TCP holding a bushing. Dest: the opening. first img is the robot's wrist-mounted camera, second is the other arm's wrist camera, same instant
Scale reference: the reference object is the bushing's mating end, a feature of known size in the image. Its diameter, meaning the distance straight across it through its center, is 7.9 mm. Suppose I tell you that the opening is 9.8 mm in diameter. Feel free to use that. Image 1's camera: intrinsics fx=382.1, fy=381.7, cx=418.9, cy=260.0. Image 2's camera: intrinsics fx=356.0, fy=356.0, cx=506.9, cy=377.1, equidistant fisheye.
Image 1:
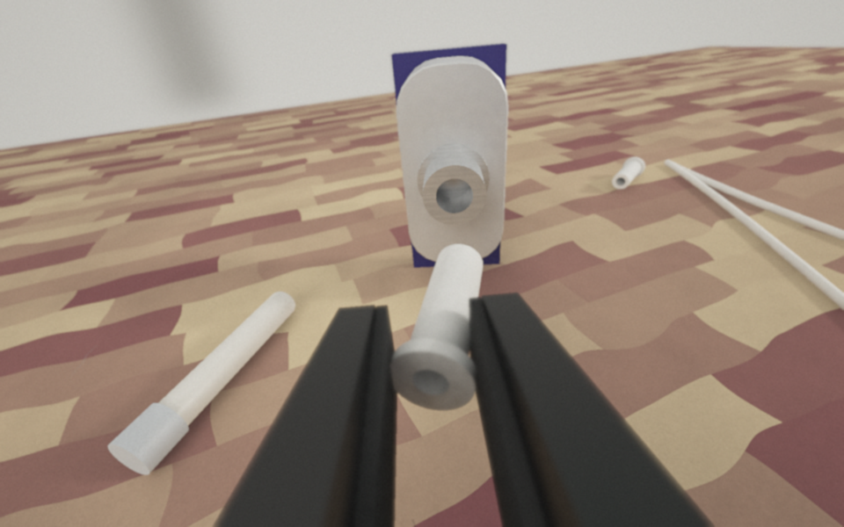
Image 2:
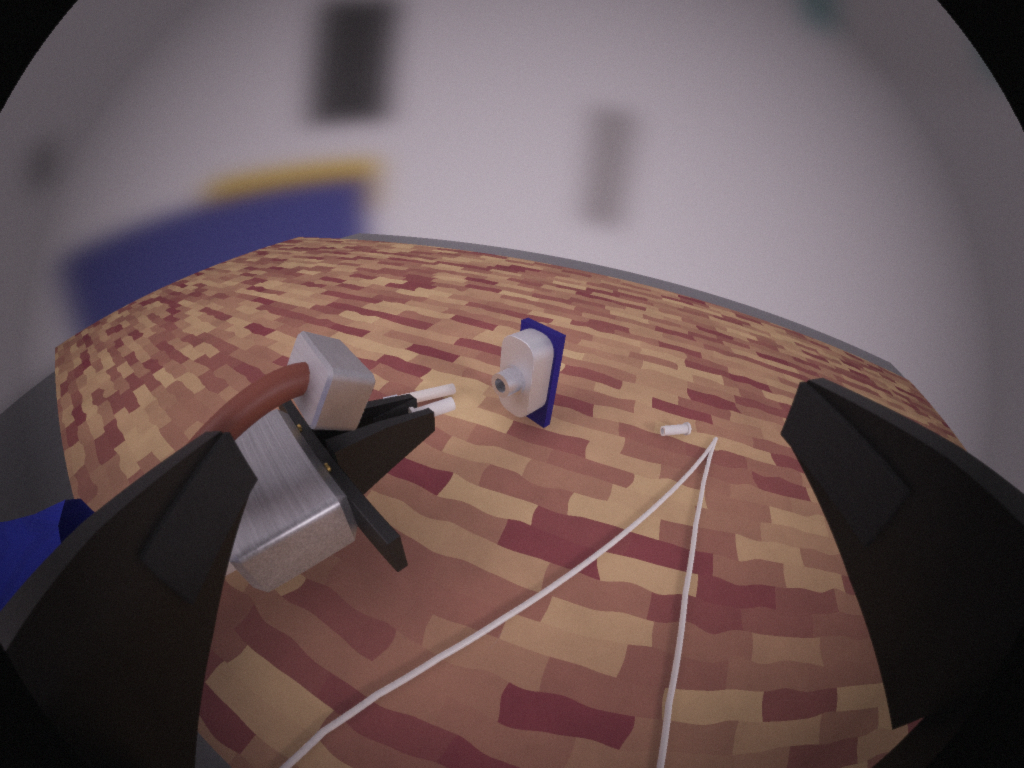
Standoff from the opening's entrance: 38 mm
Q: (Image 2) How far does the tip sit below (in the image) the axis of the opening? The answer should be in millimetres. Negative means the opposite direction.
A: -2
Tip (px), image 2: (452,403)
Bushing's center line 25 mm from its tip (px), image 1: (431,377)
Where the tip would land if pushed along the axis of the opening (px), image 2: (500,381)
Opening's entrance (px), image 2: (500,385)
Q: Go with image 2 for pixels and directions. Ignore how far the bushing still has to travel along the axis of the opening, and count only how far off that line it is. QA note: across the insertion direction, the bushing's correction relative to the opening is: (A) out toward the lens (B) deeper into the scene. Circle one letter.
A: B
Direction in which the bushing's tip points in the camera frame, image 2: [0.83, -0.27, 0.49]
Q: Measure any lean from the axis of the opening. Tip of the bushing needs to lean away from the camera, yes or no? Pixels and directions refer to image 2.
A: Yes
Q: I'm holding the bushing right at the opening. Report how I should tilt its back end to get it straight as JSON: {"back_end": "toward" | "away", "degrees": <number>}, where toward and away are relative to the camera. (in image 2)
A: {"back_end": "toward", "degrees": 9}
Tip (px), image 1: (459,263)
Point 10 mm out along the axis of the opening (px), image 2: (488,391)
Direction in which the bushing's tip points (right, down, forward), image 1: [0.22, -0.55, 0.80]
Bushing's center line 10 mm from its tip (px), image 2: (436,408)
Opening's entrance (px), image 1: (454,196)
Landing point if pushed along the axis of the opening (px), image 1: (453,184)
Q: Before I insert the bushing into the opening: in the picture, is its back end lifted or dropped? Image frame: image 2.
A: Lifted
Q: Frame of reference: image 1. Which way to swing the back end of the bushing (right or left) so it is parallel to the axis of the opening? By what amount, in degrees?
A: Right, 10°
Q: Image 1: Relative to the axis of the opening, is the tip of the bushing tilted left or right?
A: Right
